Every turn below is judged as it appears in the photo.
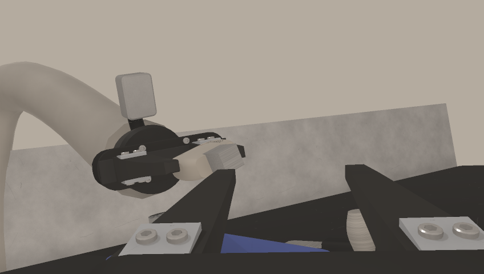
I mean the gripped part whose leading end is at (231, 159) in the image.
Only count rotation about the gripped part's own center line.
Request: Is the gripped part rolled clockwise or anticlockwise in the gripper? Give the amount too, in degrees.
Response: Anticlockwise, 14°
